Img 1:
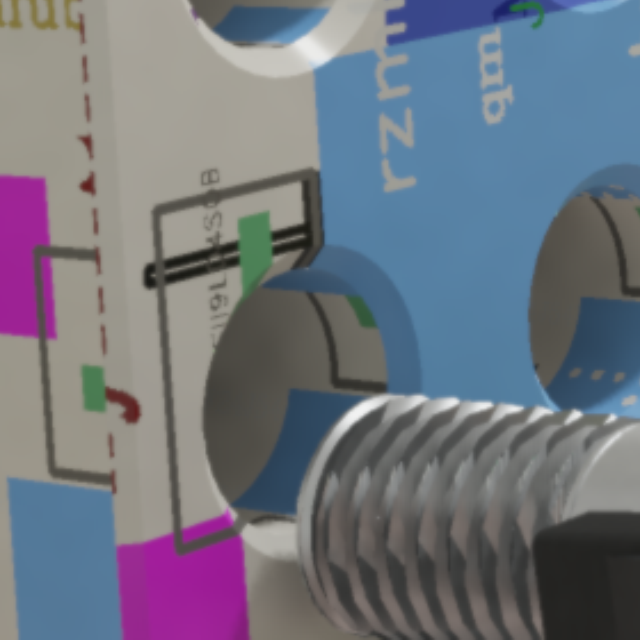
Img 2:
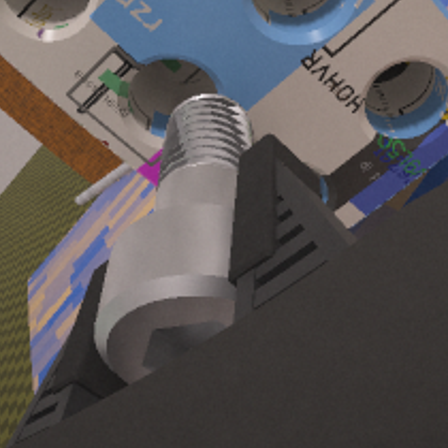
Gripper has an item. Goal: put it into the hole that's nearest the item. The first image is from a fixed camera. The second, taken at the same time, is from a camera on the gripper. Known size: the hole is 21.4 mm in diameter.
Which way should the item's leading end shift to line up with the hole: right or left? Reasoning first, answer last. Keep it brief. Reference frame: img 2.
Tip at (209, 129), hole at (172, 104)
Gap along the axis ≈ 2.9 mm
Pushed straight in, it lands at (210, 123)
Its miss has a component of 40.0 px right
Scale that way ≈ 4.35 px/mm
Offset = 40.0 / 4.35 = 9.2 mm
Answer: left
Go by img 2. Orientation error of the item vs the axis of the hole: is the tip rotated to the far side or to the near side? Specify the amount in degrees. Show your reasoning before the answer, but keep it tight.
If it were straight, the item would be seen about 31° from end-on
It's seen about 31° from end-on
Its tail end leans 31 - 31 = 0°
Answer: 0 deg
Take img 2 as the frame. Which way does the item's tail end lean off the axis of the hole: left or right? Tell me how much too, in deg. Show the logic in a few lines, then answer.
Tip at (209, 129)
50 mm back along its center line: (203, 289)
If it were straight, that would be at (203, 289)
The difference has a component of 0.0 px right
At about 6.31 px/mm, that's 0.0 / 6.31 = 0.0 mm
Its tail end leans asin(0.0 / 50) = 0° that way
Answer: 0 deg
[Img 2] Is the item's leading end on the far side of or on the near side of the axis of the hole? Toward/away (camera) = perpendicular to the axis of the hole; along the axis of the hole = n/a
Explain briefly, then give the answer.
Img 2: tip at (209, 129), hole at (172, 104)
Img 1: tip at (373, 513), hole at (315, 402)
Let g be the gap along the axis, d the offset away from img 2's camera, and s the offset to the right in img 2
s ≈ 9.2 mm
In img 2 it looks 4.1 mm out along the axis: 0.49 g + 0.87 d - 0.06 s = 4.1
In img 1 it looks 5.9 mm out along the axis: 0.73 g - 0.39 d + 0.56 s = 5.9
Solving: g = 3.0 mm, d = 3.7 mm
Answer: far side
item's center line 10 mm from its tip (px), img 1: (467, 525)
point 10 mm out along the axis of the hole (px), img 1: (408, 412)
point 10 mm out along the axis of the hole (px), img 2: (168, 127)
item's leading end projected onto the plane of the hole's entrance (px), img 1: (347, 509)
